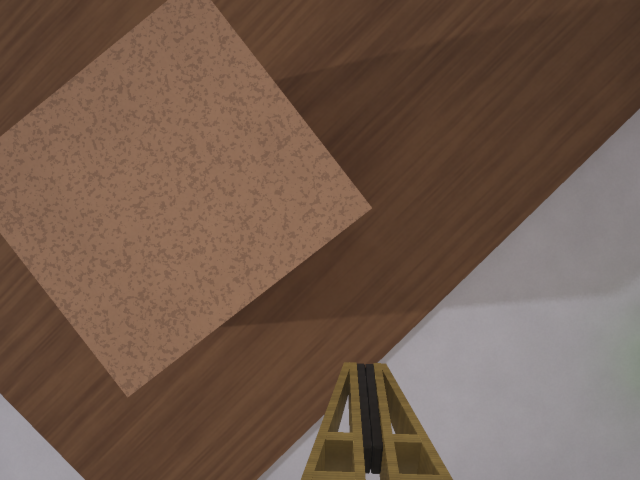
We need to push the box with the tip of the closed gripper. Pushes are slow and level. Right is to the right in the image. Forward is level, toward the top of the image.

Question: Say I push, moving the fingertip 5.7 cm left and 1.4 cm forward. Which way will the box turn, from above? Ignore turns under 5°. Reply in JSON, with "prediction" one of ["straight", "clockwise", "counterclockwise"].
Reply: {"prediction": "clockwise"}

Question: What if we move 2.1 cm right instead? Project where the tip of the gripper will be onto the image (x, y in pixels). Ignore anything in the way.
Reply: (437, 376)

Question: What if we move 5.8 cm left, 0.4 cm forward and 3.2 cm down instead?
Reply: (201, 333)

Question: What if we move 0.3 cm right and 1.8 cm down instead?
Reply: (368, 356)

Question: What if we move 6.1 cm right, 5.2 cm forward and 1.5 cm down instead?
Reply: (552, 199)

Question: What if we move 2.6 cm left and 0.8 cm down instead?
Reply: (279, 365)

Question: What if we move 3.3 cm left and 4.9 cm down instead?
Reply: (274, 332)

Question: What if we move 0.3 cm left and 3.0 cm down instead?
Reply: (349, 346)
